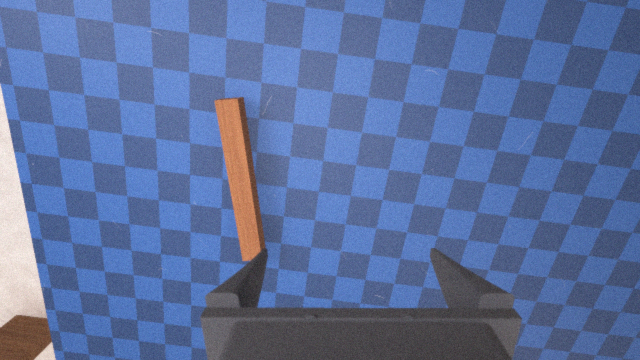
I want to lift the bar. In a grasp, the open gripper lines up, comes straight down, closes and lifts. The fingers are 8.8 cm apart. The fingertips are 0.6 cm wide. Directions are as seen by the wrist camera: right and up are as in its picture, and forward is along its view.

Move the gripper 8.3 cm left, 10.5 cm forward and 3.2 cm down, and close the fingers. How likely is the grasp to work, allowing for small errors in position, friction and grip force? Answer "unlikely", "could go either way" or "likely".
unlikely
